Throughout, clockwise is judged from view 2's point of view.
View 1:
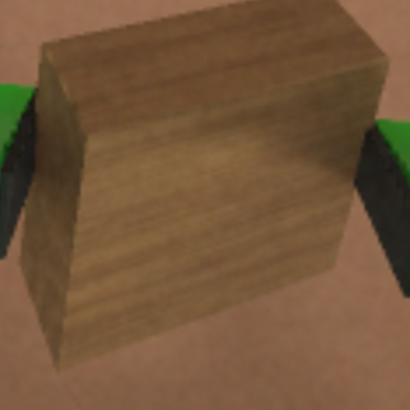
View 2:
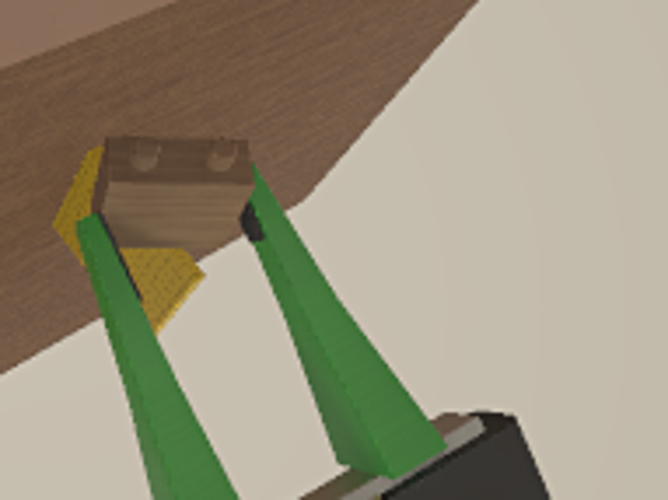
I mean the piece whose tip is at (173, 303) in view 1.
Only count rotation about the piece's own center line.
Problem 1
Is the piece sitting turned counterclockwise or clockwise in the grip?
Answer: Clockwise
